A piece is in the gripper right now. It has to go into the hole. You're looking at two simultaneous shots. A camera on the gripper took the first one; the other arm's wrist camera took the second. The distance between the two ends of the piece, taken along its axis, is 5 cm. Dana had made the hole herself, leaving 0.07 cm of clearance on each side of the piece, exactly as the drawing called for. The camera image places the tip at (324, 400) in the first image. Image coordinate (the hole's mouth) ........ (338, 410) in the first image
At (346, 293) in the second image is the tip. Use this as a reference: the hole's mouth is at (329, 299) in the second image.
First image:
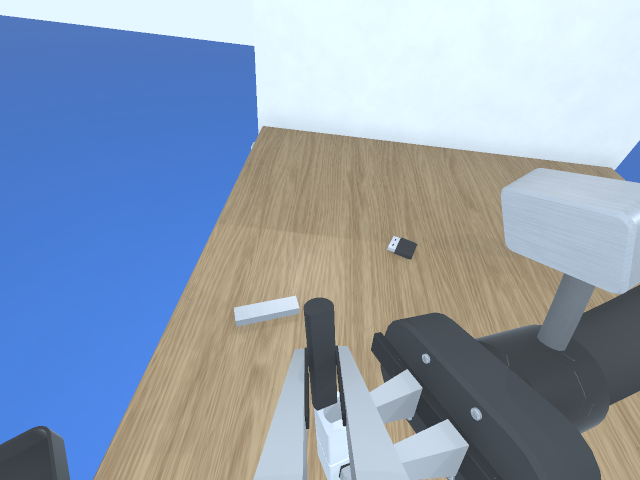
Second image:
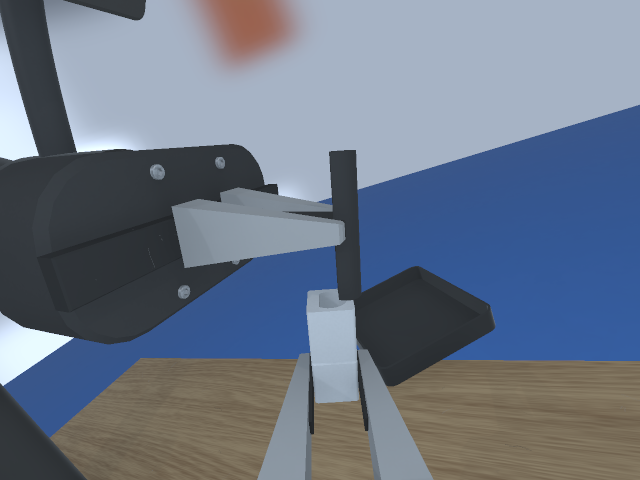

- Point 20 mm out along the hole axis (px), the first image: (337, 376)
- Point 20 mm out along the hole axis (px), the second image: (326, 245)
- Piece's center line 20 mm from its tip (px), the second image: (343, 240)
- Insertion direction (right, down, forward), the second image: [0.07, 0.95, 0.30]
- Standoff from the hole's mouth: 0 mm
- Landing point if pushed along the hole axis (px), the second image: (346, 293)
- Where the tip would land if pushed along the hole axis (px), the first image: (324, 400)
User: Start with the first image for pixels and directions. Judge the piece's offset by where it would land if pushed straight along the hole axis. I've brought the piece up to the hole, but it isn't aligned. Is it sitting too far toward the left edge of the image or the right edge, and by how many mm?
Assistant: The left edge, 5 mm
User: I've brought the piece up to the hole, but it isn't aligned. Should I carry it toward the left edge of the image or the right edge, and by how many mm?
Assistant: The right edge, 5 mm
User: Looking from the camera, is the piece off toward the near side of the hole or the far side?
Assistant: Far side
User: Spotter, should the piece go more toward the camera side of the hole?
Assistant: Yes
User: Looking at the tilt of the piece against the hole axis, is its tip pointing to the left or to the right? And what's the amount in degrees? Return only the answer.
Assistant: 0.0°
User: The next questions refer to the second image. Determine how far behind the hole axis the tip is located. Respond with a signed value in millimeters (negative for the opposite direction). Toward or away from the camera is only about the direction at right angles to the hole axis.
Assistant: 4
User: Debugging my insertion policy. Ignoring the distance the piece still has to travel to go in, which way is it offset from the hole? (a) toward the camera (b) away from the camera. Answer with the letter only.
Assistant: b
